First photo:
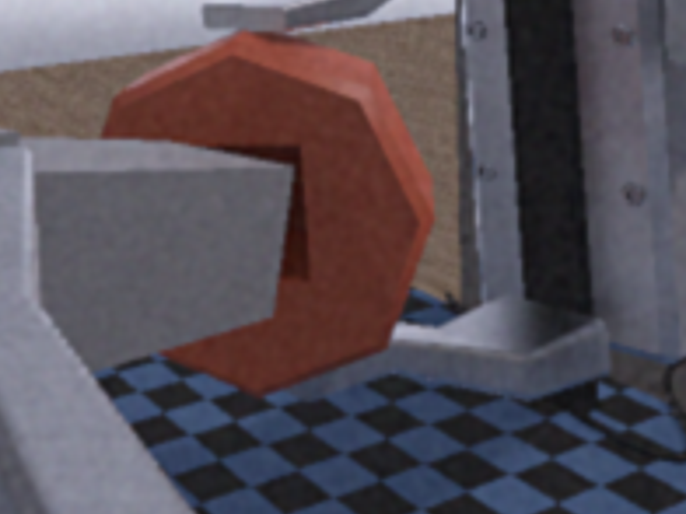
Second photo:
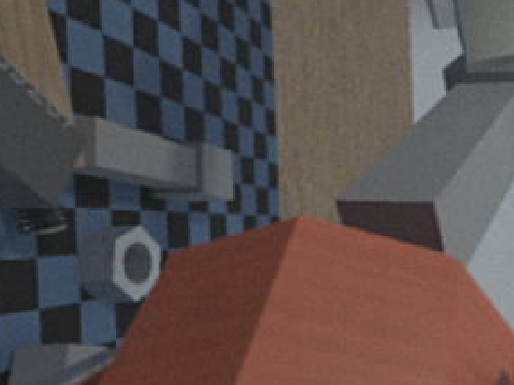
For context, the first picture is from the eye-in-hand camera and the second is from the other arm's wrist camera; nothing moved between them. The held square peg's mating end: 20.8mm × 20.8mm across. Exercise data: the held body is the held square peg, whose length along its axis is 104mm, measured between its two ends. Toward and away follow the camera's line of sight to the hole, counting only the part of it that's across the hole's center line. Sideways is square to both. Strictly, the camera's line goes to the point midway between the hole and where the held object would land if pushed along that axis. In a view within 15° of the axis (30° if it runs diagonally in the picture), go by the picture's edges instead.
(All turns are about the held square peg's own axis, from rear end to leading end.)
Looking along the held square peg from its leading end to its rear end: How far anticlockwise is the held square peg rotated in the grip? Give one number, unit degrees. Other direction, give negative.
10
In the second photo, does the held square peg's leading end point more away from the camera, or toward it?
Toward
